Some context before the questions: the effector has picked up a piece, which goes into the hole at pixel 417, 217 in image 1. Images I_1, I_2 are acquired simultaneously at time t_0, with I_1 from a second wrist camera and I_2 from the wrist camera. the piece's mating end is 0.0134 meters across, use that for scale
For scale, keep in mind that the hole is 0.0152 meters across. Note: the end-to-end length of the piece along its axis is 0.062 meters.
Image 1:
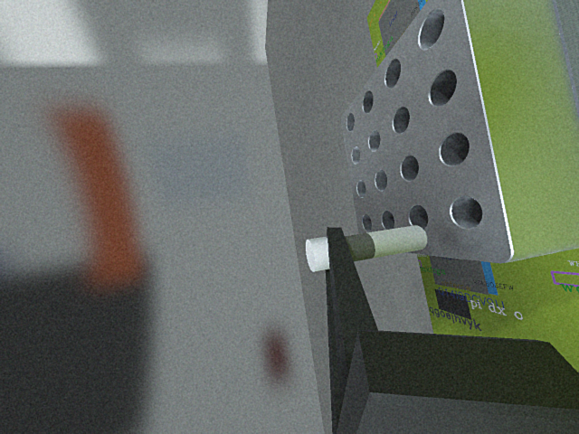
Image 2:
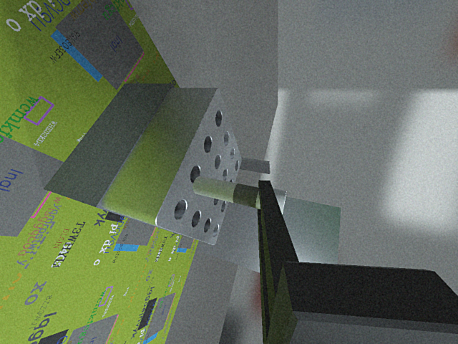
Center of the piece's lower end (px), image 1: x=418, y=237
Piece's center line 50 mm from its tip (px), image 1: x=333, y=251
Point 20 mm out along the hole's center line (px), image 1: x=388, y=222
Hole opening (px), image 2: x=195, y=174
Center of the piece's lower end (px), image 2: x=197, y=184
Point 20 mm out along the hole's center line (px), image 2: x=217, y=178
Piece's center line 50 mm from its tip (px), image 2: x=264, y=199
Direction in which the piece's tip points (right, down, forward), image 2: [-0.93, -0.17, 0.34]
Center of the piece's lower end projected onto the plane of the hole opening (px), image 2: x=184, y=181
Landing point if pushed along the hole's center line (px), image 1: x=436, y=234

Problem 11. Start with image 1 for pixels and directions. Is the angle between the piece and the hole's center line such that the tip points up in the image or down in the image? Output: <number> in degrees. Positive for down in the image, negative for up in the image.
0

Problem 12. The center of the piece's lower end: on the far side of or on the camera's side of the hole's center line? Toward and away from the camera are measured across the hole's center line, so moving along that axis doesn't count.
Camera's side

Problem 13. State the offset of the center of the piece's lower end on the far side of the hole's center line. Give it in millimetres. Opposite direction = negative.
-11.0

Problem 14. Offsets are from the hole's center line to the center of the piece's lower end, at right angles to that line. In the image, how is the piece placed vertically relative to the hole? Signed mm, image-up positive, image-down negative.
-11.2 mm

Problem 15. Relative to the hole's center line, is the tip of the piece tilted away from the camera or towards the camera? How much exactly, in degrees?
0°
